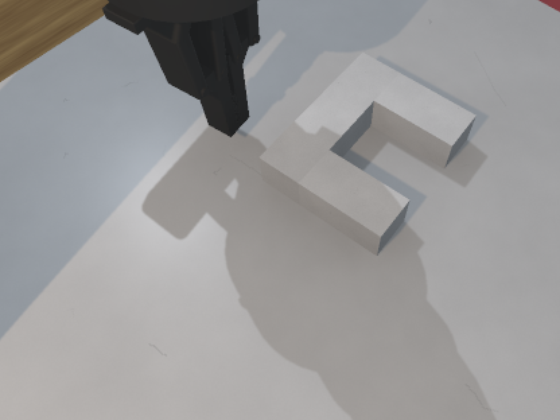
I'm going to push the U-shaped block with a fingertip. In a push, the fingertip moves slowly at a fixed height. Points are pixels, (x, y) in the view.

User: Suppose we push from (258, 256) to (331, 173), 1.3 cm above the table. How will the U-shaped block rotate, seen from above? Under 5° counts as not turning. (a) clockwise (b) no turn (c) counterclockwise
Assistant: b
